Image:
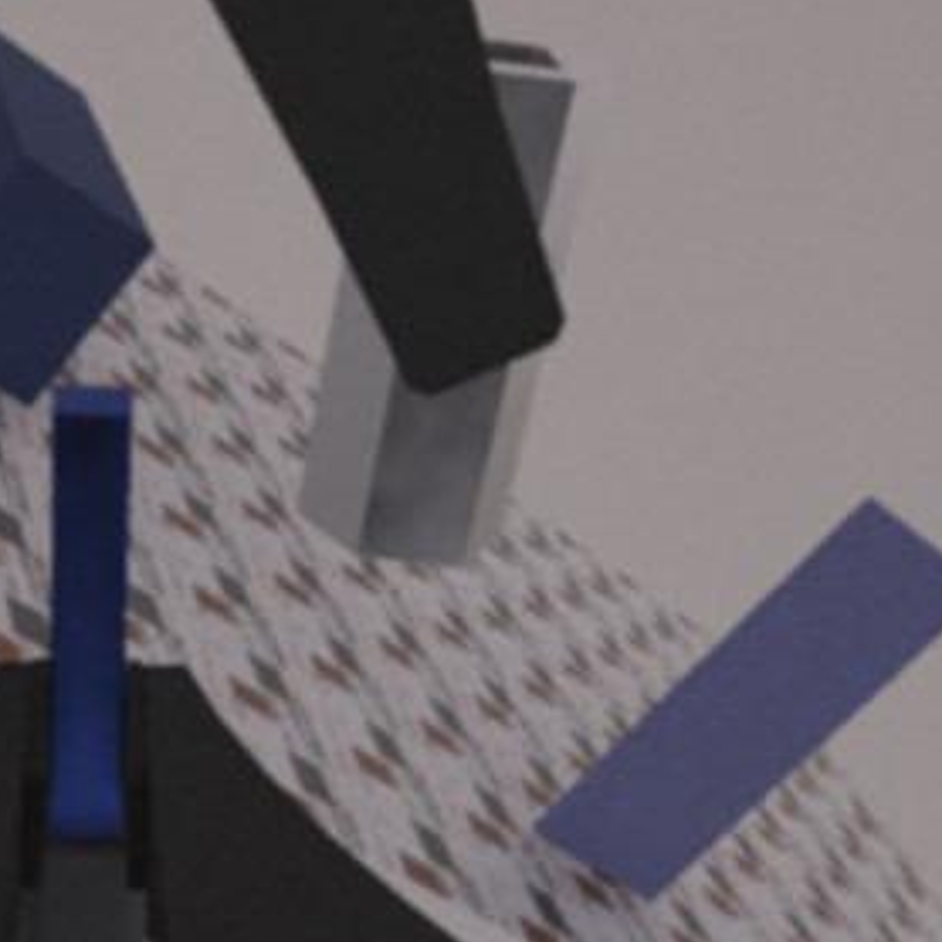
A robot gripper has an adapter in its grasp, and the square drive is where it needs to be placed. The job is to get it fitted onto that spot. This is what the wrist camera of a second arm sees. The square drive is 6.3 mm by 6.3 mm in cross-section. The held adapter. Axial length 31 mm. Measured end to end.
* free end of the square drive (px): [92, 399]
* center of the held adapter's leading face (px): [397, 527]
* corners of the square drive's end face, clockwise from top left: [53, 384], [132, 385], [133, 415], [51, 413]
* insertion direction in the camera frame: [-0.02, 0.86, 0.50]
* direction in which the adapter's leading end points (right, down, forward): [-0.12, 0.86, 0.50]
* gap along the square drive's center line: 0.8 mm
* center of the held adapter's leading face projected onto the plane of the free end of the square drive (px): [396, 538]
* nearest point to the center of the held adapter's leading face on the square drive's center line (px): [92, 389]
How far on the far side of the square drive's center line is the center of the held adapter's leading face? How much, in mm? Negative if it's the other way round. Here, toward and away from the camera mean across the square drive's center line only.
-23.1
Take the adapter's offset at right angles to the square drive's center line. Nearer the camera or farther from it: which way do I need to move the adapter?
Farther from it.
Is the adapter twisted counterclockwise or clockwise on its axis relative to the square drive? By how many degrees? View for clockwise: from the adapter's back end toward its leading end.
0°
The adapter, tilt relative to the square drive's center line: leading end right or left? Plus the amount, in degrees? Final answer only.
left, 6°
